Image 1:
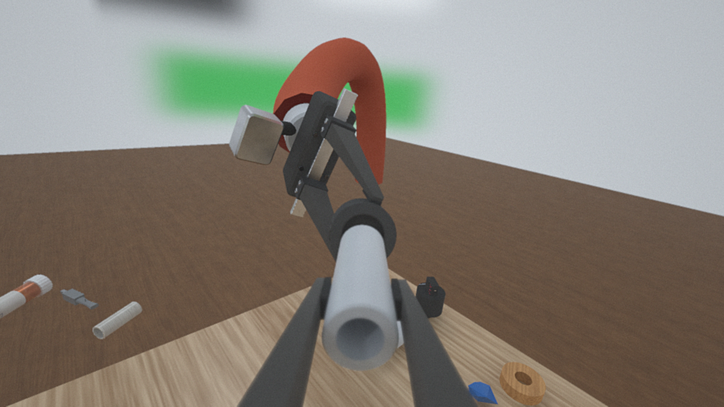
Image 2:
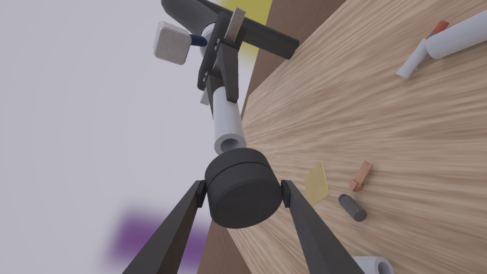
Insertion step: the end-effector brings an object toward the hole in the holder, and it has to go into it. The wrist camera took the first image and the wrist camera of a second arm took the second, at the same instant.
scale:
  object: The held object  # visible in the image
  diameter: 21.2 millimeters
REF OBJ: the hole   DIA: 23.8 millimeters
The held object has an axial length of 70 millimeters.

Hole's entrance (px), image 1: (363, 236)
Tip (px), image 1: (362, 245)
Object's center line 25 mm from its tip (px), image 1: (361, 267)
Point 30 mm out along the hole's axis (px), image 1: (367, 250)
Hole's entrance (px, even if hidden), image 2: (237, 172)
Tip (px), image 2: (230, 146)
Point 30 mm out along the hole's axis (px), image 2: (226, 142)
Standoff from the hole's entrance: 22 mm
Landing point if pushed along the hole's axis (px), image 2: (238, 170)
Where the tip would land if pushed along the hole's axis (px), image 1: (359, 235)
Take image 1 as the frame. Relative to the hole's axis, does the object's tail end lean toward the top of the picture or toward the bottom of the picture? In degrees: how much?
Down, 7°
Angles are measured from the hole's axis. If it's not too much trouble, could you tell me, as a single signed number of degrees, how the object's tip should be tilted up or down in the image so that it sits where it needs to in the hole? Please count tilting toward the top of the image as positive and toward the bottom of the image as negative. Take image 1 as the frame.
-7°
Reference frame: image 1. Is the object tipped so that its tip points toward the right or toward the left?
Its tip points toward the right.
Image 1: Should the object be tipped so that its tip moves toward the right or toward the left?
Its tip should move toward the left.
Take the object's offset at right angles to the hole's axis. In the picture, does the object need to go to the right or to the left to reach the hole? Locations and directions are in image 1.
It needs to go to the right.
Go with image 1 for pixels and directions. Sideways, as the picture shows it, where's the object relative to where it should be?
Too far left
